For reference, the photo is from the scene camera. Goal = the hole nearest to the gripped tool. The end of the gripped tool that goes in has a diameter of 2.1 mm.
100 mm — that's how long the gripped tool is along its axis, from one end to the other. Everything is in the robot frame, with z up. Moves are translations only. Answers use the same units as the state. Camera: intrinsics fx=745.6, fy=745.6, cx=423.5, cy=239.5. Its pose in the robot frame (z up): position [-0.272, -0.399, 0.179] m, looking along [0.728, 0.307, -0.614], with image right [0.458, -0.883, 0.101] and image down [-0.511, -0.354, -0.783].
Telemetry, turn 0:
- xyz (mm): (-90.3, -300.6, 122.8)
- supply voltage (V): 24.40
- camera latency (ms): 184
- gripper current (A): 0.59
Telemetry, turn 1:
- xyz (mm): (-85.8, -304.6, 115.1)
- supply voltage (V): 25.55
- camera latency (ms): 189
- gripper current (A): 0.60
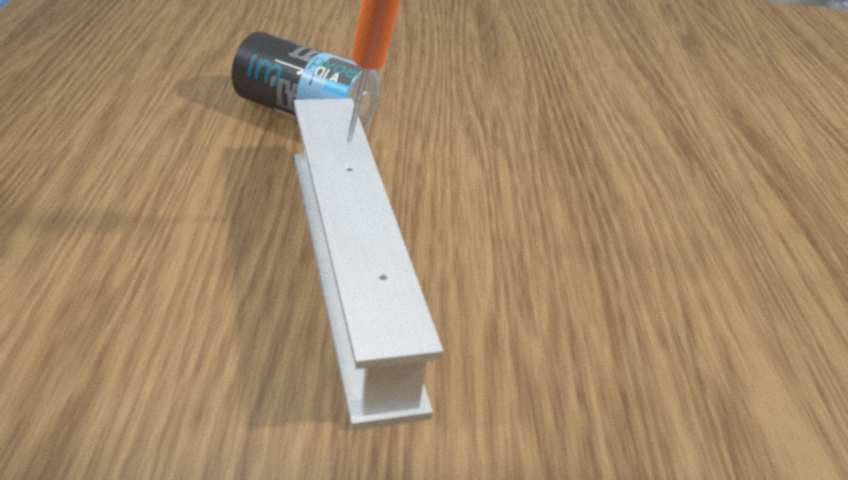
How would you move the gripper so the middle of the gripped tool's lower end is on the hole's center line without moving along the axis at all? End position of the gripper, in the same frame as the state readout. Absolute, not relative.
(-85.3, -305.3, 115.1)

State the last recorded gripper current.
0.60 A

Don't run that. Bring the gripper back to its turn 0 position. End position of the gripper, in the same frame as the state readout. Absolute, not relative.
(-90.3, -300.6, 122.8)
